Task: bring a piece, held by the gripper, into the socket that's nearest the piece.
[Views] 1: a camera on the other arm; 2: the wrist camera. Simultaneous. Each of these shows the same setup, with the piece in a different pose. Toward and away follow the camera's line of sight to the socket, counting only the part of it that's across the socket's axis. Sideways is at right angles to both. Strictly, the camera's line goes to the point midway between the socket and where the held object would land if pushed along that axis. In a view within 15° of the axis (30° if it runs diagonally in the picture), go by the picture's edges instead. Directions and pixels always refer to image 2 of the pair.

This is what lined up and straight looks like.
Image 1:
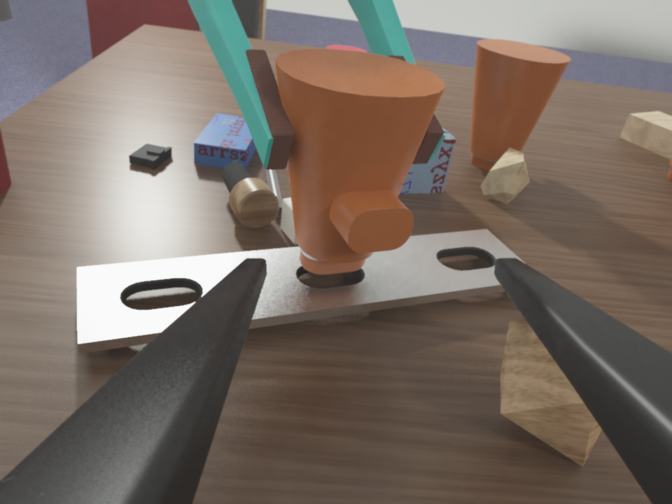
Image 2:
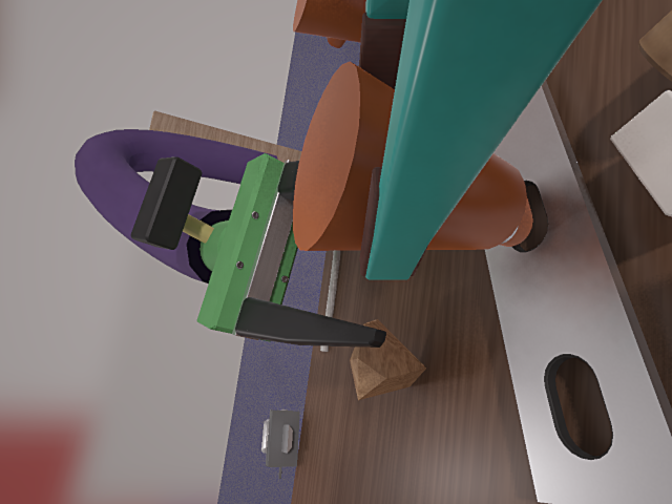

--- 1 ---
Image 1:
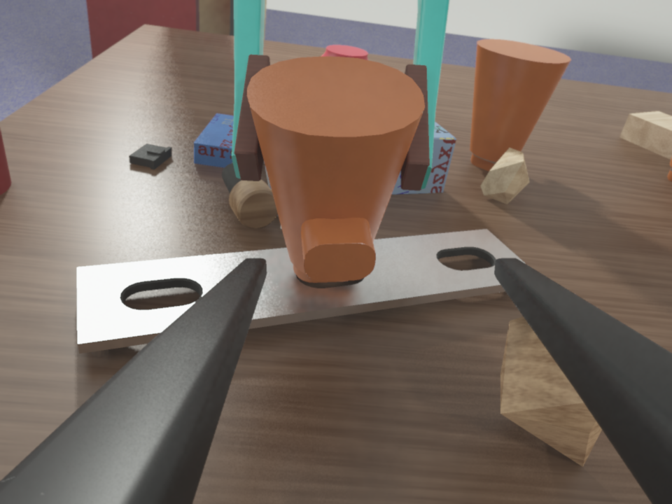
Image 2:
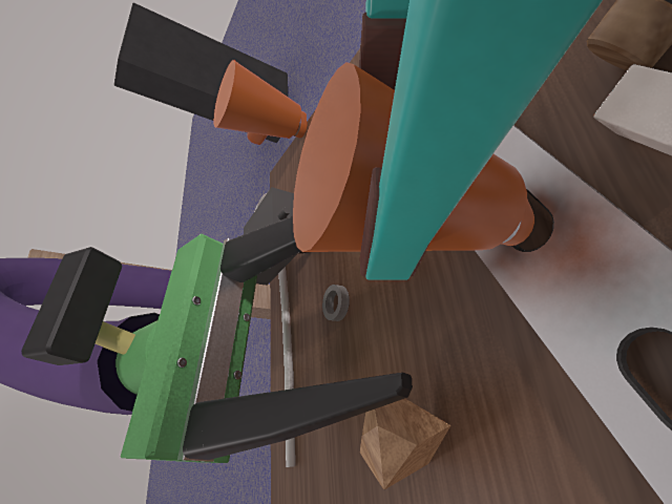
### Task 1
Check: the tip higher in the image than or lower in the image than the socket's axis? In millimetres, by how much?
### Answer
Higher, 0.7 mm
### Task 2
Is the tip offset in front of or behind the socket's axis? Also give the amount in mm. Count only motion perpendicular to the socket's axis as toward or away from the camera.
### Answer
Behind, 1.8 mm
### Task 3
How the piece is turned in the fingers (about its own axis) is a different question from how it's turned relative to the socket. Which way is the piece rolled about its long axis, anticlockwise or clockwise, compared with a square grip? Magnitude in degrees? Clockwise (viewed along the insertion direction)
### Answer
Anticlockwise, 7.5°
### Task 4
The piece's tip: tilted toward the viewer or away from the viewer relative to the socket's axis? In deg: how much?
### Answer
Toward, 9.6°
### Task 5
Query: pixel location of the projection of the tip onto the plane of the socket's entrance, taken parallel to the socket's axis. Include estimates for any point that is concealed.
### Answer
(516, 214)

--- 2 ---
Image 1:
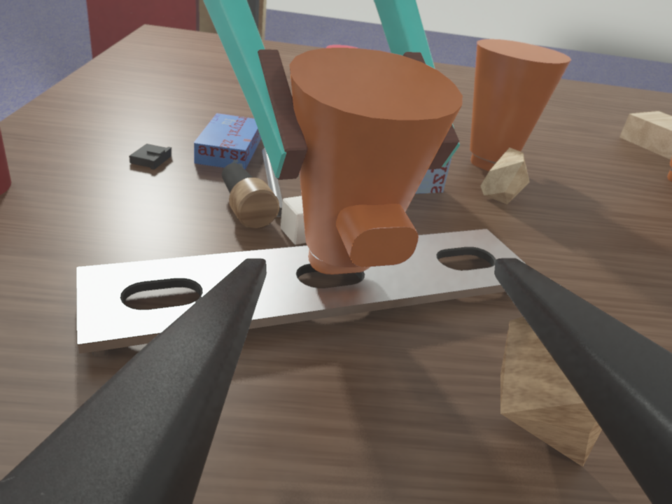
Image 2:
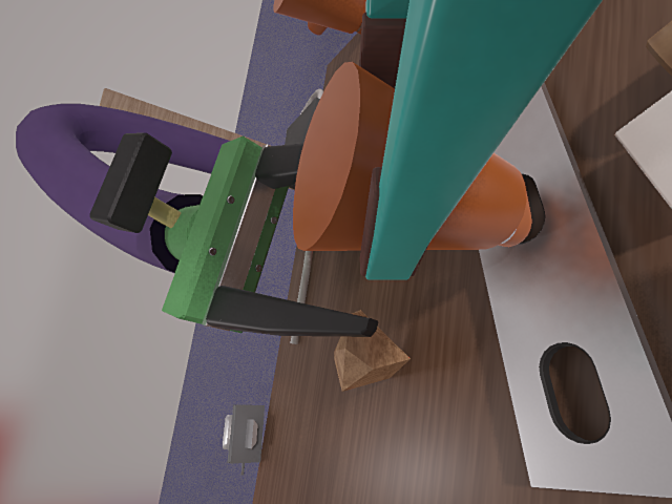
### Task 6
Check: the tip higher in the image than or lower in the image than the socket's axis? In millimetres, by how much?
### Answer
Lower, 2.1 mm
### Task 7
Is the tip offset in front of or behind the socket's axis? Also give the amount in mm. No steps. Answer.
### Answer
In front, 2.7 mm
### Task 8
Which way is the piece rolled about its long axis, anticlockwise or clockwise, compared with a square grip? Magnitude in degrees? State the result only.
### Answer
Clockwise, 4.5°
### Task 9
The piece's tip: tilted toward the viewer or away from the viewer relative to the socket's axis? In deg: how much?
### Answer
Toward, 5.8°
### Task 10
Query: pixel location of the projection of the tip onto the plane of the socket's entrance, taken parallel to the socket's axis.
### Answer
(521, 216)

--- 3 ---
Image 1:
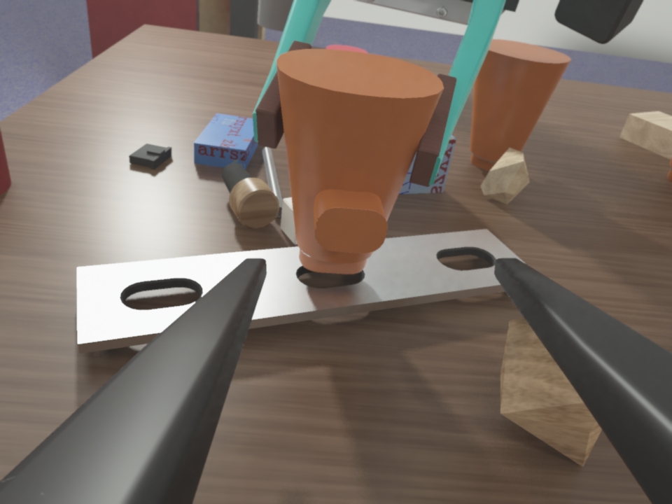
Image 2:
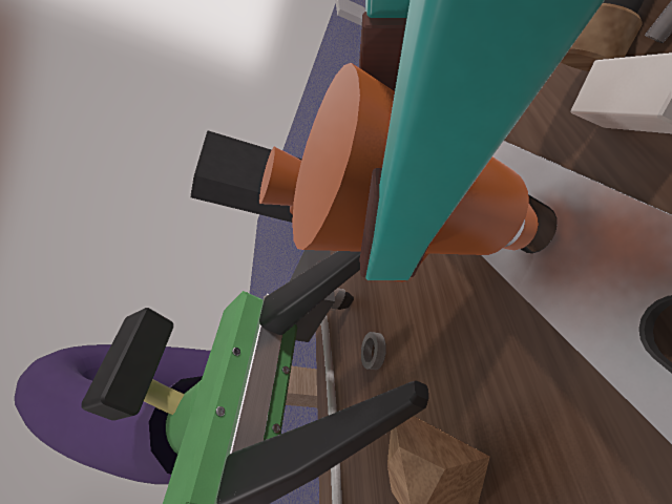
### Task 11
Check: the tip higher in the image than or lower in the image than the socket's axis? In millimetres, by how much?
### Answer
Higher, 0.1 mm
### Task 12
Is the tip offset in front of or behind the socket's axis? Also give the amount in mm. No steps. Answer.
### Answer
0.0 mm
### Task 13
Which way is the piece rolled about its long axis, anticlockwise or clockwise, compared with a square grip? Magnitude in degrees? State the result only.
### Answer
Anticlockwise, 16.3°
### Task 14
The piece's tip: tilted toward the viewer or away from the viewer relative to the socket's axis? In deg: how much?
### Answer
0.0°
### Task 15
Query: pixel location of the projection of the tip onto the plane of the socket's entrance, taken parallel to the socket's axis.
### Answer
(525, 222)
